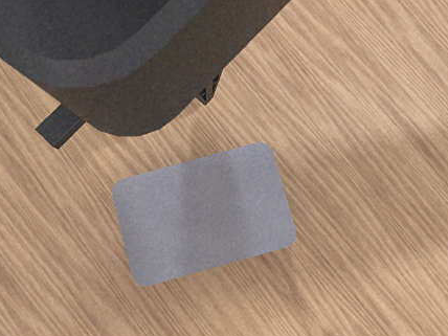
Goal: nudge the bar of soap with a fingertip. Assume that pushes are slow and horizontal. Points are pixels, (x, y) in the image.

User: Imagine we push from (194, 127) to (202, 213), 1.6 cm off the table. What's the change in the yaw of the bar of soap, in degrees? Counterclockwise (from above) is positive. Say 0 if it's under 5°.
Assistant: 0
